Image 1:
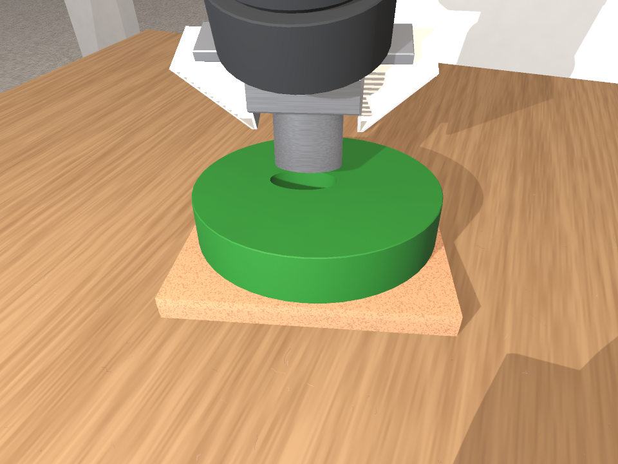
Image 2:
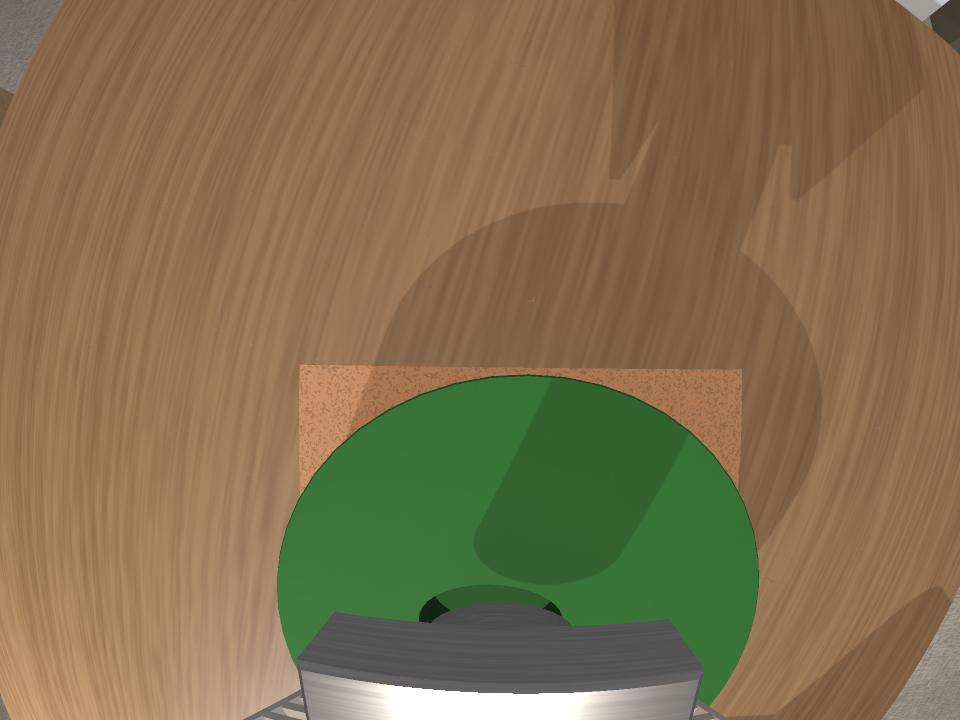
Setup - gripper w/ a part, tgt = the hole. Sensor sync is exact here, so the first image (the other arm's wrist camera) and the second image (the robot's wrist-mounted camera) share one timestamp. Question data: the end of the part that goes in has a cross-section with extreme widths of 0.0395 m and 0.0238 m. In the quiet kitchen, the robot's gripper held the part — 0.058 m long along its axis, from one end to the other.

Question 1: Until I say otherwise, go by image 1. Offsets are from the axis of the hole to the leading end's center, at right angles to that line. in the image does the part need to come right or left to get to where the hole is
left

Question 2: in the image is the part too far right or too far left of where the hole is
too far right

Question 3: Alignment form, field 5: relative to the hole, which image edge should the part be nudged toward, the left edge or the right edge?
Left edge
